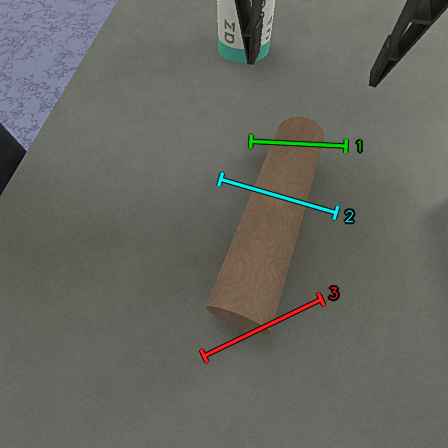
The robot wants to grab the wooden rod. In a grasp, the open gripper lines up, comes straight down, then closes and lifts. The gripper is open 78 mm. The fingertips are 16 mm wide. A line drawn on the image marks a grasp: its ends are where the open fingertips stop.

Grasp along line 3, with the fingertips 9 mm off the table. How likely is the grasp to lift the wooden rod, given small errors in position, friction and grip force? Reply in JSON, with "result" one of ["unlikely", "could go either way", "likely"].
{"result": "unlikely"}
